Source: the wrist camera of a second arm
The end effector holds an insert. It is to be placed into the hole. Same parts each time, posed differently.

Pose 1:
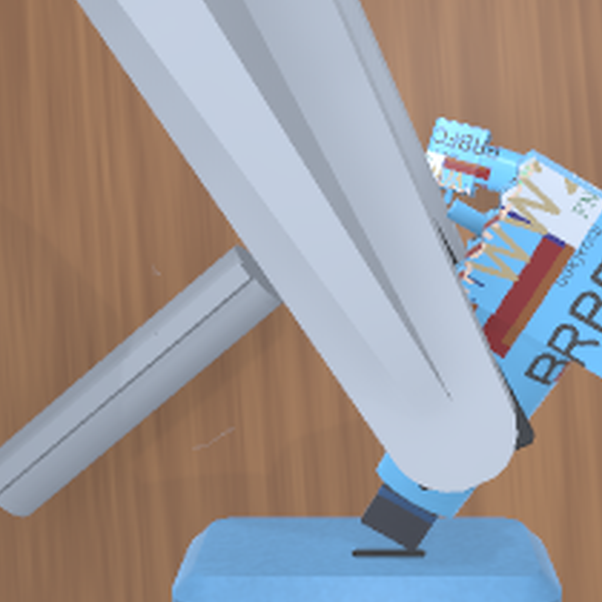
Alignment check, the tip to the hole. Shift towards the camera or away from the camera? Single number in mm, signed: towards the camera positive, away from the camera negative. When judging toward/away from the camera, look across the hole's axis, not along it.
0

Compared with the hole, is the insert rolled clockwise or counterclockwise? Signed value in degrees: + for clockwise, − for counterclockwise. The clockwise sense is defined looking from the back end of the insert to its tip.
4

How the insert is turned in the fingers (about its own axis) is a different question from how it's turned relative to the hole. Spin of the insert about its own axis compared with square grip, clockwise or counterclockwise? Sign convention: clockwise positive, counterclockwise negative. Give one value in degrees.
0
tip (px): (387, 534)
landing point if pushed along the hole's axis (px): (387, 553)

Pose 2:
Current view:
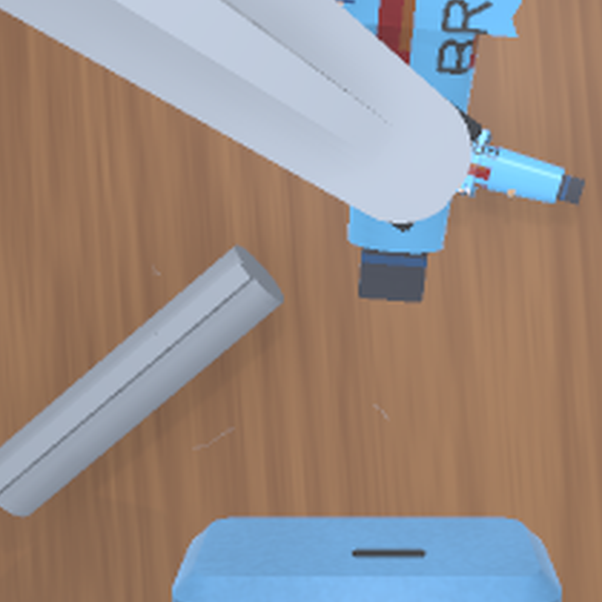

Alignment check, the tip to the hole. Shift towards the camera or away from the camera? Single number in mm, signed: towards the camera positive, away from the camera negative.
1

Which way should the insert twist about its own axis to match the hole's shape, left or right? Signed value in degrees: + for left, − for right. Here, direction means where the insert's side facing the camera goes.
1

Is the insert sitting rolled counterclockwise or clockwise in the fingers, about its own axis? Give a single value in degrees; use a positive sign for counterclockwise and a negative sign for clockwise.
-9
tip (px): (390, 298)
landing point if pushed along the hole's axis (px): (389, 548)

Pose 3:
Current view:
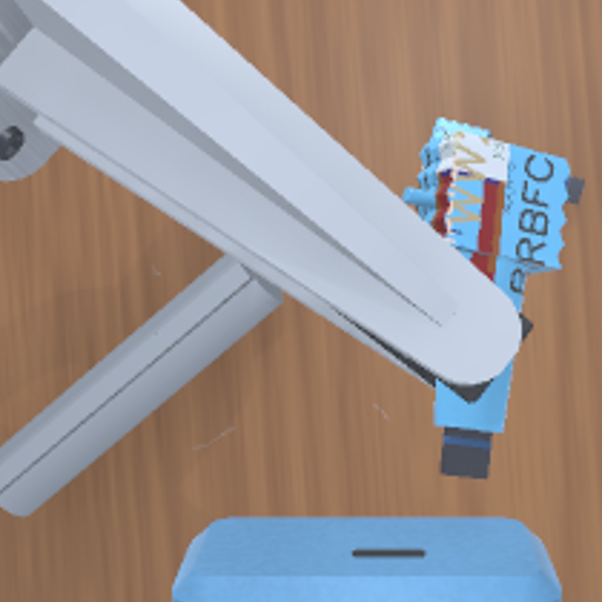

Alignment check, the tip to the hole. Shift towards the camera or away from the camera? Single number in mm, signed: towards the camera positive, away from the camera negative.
19

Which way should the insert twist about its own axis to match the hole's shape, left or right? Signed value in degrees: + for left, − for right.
26

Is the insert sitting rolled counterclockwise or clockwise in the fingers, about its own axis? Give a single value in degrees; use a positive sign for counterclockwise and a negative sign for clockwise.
26
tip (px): (463, 477)
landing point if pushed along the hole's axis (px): (463, 490)

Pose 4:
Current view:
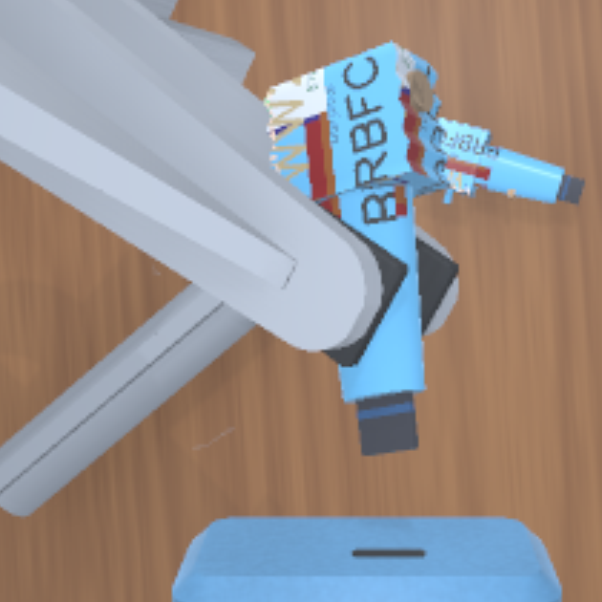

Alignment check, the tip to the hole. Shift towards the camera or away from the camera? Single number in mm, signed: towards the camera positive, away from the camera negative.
0

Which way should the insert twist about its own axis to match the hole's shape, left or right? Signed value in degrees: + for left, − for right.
-32

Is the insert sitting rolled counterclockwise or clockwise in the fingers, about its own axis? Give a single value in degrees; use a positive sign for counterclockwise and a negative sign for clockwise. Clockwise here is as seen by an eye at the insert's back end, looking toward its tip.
-3
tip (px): (390, 452)
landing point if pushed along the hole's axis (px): (389, 554)

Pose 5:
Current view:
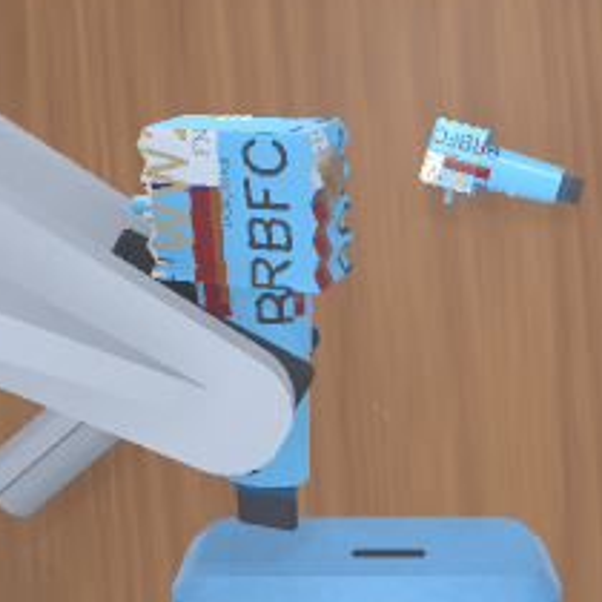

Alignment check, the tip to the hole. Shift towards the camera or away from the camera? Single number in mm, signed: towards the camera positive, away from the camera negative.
-1

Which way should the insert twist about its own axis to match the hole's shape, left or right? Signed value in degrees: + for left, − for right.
-21

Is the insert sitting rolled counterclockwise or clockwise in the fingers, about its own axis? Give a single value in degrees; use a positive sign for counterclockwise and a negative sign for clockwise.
-21
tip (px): (268, 524)
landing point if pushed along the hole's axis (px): (269, 557)
